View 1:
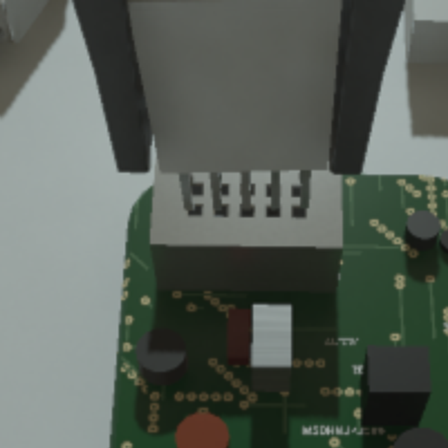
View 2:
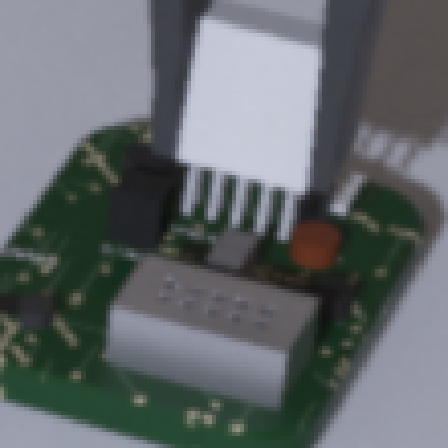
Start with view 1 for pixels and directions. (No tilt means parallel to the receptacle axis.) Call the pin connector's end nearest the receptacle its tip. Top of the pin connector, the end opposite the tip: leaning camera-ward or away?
Camera-ward

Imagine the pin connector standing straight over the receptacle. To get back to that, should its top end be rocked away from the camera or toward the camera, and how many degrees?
Away from the camera, 5 degrees.

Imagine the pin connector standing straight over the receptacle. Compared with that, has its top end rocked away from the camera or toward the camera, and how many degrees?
Toward the camera, 5 degrees.

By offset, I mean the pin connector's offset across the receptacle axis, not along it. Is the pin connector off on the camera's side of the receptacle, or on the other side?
the camera's side

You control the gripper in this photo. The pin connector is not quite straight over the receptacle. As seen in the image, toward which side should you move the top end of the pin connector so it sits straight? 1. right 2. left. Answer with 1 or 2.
1

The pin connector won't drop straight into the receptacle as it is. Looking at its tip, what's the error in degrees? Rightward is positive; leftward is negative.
+2°

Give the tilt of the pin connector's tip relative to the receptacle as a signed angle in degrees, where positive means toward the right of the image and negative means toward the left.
+2°
